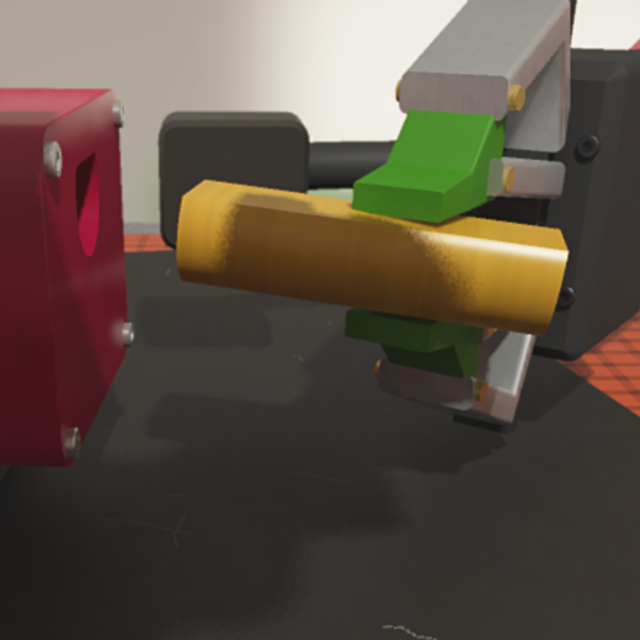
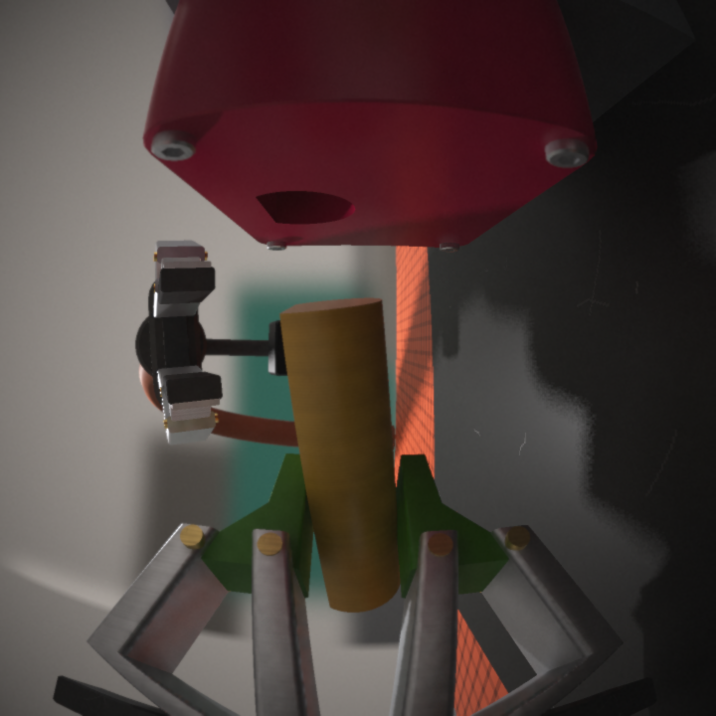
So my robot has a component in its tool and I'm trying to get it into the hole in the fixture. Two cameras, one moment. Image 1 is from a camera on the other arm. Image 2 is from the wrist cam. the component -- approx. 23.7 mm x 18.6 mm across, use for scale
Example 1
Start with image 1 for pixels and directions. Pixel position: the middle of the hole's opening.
(88, 194)
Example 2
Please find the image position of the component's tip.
(191, 221)
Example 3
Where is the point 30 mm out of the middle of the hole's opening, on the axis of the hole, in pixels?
(238, 196)
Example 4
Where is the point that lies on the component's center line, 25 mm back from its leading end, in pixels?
(313, 239)
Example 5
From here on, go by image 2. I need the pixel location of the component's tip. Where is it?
(322, 304)
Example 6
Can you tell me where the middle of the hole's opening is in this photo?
(298, 209)
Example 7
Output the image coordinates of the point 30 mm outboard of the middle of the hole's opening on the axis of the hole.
(296, 352)
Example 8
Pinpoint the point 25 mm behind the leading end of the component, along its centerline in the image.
(335, 423)
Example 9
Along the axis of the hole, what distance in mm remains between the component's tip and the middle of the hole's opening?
20.4 mm
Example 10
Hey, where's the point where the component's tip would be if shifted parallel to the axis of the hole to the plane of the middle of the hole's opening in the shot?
(323, 205)
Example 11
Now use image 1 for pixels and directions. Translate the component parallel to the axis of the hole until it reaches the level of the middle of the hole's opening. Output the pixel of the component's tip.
(92, 220)
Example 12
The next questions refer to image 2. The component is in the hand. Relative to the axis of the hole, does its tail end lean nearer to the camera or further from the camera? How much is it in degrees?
7° further
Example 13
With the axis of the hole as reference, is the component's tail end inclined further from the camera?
yes
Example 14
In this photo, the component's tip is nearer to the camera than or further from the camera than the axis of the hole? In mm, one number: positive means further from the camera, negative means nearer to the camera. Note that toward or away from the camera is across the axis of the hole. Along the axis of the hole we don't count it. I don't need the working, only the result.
-3.2
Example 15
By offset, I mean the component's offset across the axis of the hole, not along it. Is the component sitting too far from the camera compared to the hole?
No
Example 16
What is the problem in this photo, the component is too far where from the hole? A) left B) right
B
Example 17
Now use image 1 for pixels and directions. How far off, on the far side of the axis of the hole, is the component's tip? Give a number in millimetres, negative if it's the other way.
3.6
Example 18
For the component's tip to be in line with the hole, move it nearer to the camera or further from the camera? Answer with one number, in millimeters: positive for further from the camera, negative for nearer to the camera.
-3.6
